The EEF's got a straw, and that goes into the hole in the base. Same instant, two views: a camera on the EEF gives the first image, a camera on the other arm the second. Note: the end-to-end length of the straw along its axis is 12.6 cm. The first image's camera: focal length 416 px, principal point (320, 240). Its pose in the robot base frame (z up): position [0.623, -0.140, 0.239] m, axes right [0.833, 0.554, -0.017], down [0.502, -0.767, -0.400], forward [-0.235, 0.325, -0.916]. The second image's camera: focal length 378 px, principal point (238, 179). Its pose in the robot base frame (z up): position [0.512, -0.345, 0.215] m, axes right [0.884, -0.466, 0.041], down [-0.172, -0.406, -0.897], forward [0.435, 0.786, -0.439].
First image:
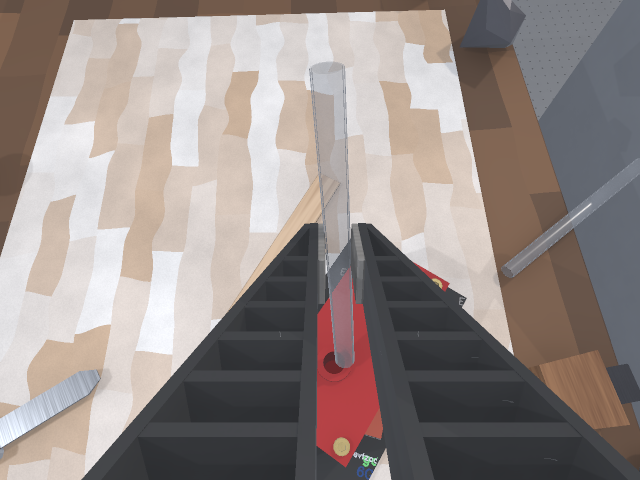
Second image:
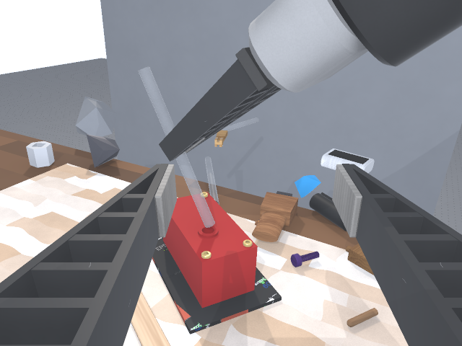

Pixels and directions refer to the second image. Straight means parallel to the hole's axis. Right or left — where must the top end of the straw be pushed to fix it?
It must be pushed to the right.
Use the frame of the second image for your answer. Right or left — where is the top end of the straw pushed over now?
It is pushed over to the left.
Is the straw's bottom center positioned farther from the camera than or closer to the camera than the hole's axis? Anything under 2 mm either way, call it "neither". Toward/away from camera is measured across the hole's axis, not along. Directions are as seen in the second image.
Farther
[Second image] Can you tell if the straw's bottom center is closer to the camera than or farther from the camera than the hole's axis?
Farther
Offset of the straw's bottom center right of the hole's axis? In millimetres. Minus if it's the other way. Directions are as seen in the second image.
1.6
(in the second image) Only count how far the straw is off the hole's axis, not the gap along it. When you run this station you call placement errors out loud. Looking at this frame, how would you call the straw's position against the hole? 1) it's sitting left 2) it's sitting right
2
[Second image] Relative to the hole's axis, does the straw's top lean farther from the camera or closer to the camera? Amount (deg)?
Farther, 10.5°
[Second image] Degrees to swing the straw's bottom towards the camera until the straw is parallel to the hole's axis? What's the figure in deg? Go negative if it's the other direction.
-10.5
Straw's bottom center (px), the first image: (344, 359)
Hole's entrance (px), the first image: (334, 362)
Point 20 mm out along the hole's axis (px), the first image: (334, 356)
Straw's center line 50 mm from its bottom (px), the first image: (340, 283)
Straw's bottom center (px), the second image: (210, 224)
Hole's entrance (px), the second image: (208, 230)
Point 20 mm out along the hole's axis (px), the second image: (208, 208)
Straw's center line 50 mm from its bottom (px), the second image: (185, 167)
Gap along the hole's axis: 1.9 mm
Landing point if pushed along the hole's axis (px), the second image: (210, 226)
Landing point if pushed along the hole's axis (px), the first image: (344, 360)
